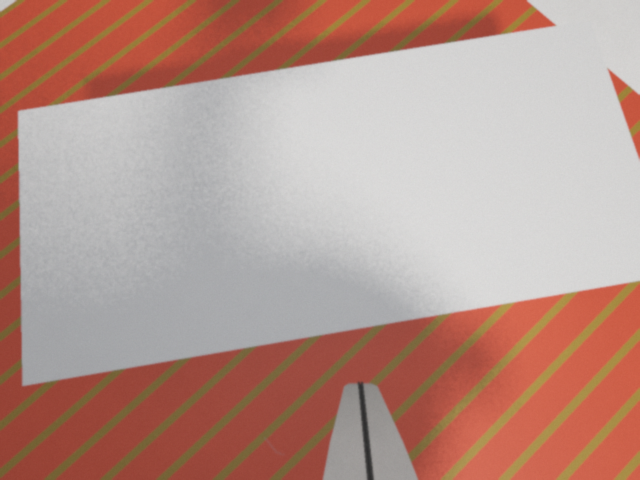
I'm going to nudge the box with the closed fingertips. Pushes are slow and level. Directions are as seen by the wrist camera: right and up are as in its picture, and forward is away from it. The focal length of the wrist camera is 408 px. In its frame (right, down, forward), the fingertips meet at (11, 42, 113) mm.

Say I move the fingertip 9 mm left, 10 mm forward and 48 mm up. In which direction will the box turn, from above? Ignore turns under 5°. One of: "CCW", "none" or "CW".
none
